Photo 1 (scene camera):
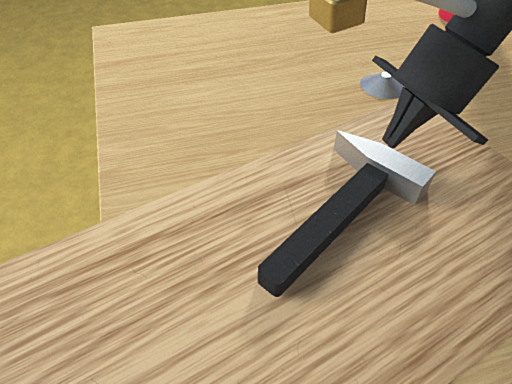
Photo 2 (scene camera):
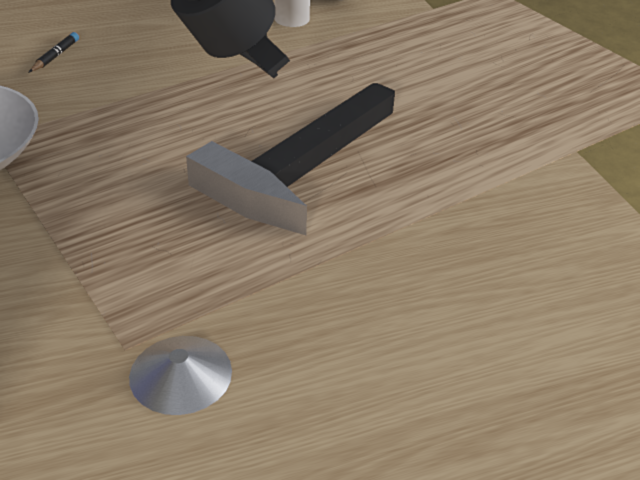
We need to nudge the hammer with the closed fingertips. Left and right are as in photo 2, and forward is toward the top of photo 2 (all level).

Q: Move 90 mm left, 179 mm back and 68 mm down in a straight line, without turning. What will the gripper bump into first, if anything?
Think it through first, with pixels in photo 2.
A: Path of the gripper's tip: (272, 73) to (140, 272)
Height above the table: 97 mm to 29 mm
Nothing is in the way.
Answer: Nothing
